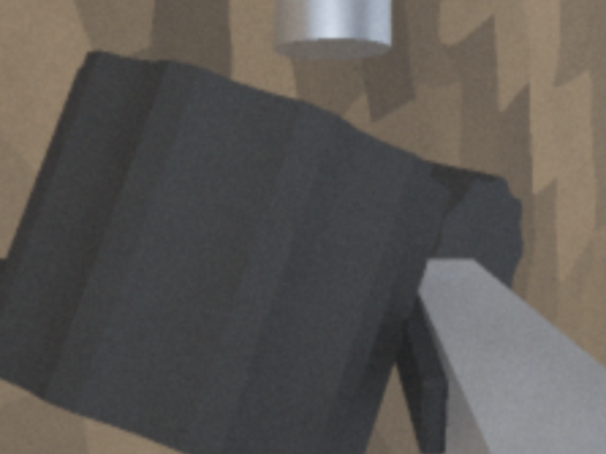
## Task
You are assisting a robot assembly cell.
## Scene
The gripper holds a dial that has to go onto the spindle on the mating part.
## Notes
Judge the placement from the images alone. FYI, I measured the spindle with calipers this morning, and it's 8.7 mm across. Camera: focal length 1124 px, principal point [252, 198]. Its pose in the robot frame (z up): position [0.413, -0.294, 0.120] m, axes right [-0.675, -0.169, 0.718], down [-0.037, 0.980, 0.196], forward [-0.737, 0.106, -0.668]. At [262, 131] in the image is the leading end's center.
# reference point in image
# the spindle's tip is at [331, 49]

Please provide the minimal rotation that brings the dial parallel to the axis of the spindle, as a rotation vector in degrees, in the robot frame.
[11, -4, 16]

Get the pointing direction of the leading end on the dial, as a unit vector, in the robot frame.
[-0.28, -0.96, -0.03]

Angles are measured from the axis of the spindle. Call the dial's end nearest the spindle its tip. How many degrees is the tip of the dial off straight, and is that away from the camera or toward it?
5°, away from the camera

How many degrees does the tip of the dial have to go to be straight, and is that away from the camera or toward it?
5°, toward the camera

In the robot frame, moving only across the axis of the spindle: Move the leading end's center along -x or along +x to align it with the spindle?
-x

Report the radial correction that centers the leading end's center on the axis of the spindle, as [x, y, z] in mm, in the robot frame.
[-3.2, -0.9, 3.9]

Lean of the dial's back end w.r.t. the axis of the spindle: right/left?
left

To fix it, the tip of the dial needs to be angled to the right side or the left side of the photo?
It needs to be angled to the left side.

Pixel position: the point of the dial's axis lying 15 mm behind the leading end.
[193, 324]

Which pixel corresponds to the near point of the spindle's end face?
[333, 38]

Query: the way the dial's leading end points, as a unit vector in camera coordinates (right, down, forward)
[0.33, -0.94, 0.13]

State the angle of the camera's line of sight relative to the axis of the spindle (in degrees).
79

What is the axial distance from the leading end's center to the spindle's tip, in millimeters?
6.0

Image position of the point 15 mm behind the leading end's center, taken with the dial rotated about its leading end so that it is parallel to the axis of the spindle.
[262, 336]

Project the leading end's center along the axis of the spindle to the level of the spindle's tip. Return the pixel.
[262, 50]

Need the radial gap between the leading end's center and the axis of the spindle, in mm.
5.2
